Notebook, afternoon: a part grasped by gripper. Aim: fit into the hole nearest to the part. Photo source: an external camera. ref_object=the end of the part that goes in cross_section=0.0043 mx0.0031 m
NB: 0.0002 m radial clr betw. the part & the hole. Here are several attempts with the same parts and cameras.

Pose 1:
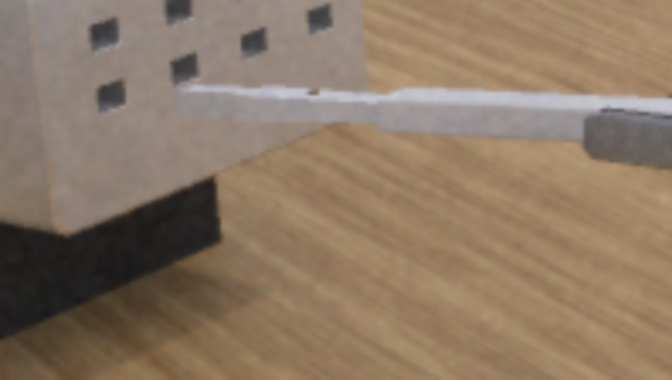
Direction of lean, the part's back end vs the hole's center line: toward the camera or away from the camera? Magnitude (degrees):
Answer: Away, 15.1 degrees

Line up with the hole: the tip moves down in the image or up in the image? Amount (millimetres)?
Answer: Down, 1.1 mm

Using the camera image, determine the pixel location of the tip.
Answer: (185, 100)

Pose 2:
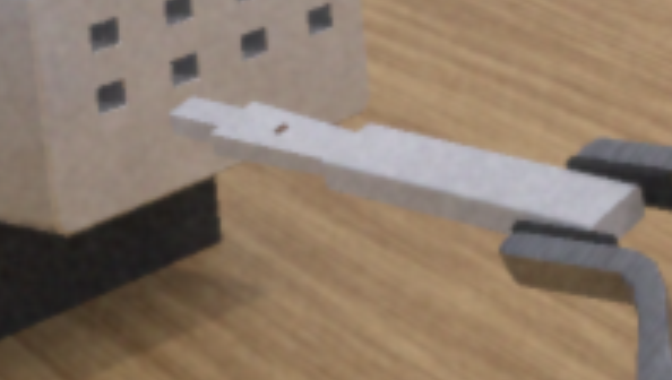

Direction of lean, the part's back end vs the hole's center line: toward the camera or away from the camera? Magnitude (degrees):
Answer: 0.0 degrees

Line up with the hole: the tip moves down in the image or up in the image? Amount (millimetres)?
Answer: Up, 0.8 mm

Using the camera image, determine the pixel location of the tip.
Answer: (183, 115)

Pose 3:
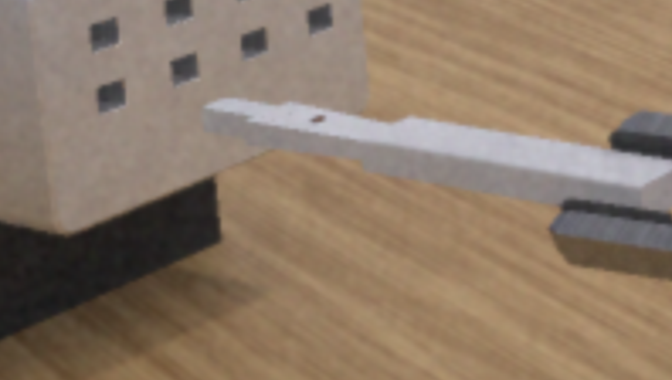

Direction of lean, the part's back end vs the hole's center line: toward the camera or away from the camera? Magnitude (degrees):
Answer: Away, 0.2 degrees

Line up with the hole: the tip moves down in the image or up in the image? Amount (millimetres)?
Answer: 0.0 mm

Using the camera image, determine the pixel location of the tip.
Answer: (214, 114)
